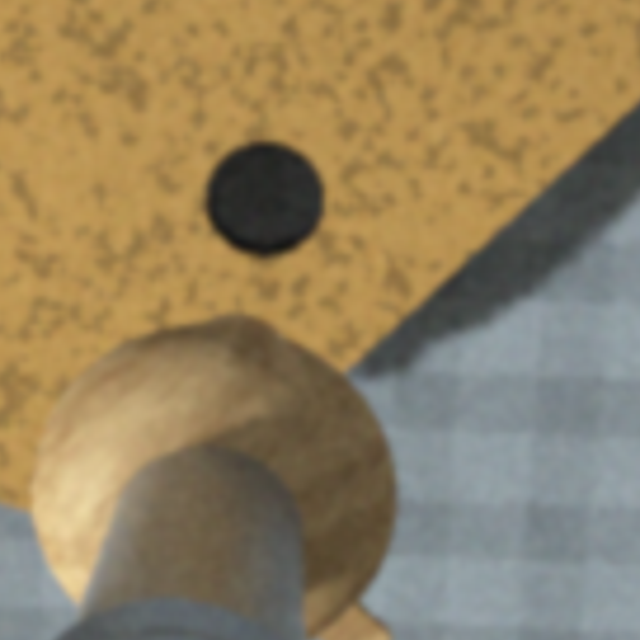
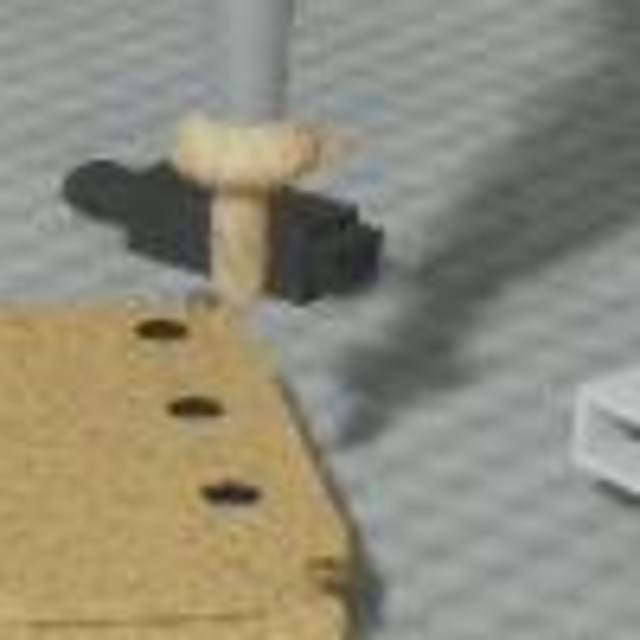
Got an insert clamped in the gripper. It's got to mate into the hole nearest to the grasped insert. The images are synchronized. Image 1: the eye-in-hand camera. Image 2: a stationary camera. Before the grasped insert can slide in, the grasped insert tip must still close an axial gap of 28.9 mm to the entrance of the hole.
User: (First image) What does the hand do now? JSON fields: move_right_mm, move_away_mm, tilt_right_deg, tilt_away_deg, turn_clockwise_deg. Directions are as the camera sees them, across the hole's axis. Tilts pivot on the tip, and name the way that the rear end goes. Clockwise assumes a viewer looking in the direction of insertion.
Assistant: {"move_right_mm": 0.0, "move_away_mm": 0.0, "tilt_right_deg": 0, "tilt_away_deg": 0, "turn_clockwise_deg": 0}
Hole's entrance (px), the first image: [264, 199]
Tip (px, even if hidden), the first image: [238, 353]
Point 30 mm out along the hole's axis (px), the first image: [237, 360]
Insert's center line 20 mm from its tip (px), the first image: [215, 484]
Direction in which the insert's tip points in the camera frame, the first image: [0.12, -0.50, 0.86]
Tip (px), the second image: [237, 298]
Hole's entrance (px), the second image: [231, 493]
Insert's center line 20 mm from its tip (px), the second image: [242, 159]
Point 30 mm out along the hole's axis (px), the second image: [238, 291]
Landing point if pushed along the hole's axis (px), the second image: [230, 493]
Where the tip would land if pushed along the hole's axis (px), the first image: [264, 199]
